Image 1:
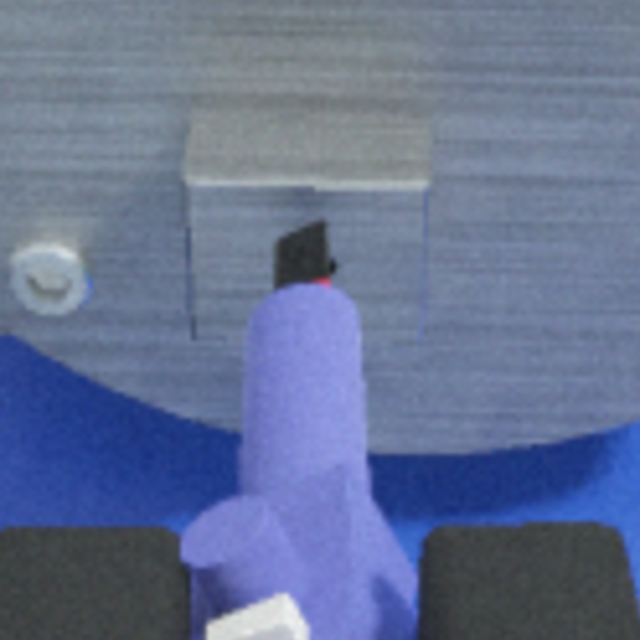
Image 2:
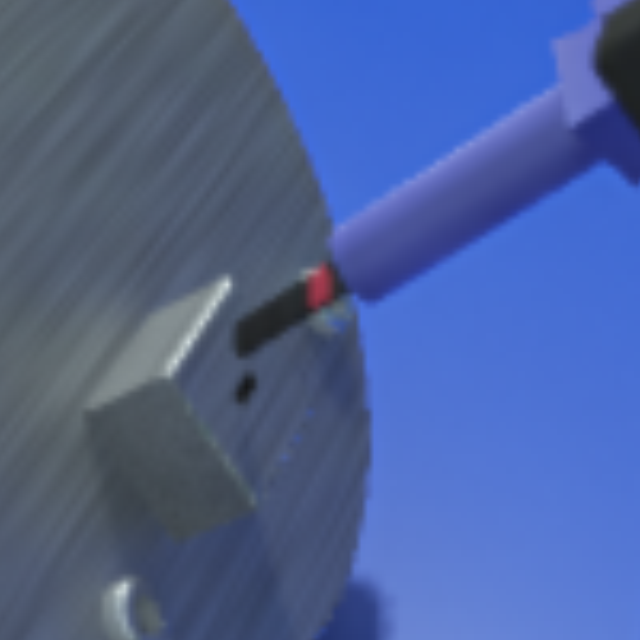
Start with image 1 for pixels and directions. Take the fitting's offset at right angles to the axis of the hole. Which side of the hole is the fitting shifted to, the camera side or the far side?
The camera side, 4.2 mm.
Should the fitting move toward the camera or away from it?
away
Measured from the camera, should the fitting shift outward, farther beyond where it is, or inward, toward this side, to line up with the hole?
Outward
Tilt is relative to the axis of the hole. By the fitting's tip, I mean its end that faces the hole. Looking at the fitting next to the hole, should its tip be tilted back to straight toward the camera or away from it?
Its tip should be tilted back toward the camera.
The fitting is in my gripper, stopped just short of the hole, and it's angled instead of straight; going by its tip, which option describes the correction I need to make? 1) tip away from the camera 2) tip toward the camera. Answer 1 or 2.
2
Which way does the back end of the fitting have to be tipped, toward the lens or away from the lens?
Away from the lens
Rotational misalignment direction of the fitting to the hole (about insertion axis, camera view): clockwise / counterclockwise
counterclockwise
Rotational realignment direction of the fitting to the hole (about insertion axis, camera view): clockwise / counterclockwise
clockwise
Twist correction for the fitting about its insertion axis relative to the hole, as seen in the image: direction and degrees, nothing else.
clockwise 26°
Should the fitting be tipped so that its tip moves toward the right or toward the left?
Its tip should move toward the right.
